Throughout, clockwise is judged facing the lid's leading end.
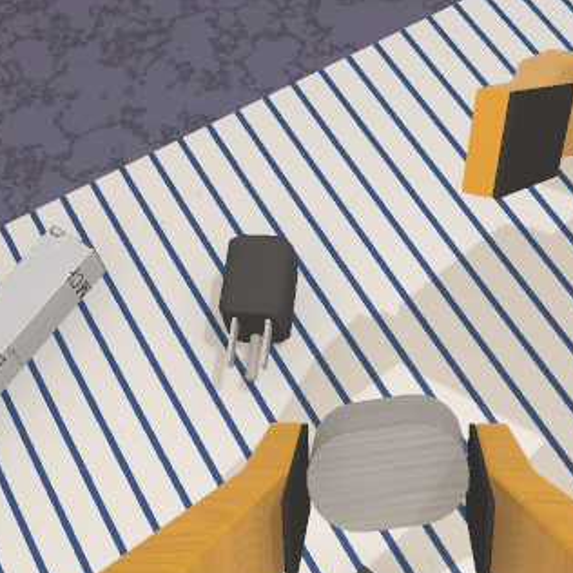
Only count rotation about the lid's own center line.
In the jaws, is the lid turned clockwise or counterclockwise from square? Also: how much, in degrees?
9.5° clockwise

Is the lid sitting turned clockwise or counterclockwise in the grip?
clockwise
